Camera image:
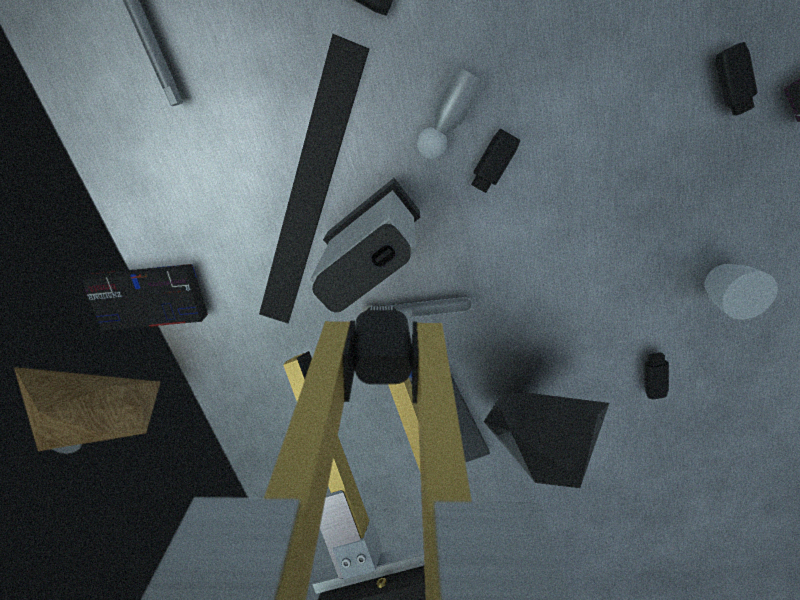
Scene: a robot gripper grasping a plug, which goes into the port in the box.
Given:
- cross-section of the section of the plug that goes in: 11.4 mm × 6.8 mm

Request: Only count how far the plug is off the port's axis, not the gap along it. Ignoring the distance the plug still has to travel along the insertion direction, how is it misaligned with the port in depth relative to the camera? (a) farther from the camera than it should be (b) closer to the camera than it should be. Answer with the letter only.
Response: b
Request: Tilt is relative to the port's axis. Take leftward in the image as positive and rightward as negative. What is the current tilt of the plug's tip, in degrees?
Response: 3.0°
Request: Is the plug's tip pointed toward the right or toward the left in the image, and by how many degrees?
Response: Toward the left, 3.0°
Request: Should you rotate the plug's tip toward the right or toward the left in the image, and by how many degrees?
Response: Toward the right, 3.0°
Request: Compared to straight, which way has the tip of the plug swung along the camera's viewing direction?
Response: Away from the camera
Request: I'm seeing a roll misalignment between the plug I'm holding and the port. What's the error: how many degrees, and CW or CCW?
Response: 39.7° CW
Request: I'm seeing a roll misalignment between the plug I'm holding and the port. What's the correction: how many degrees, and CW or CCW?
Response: 39.7° CCW
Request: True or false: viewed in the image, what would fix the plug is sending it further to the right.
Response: False
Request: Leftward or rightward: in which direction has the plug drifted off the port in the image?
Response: Rightward
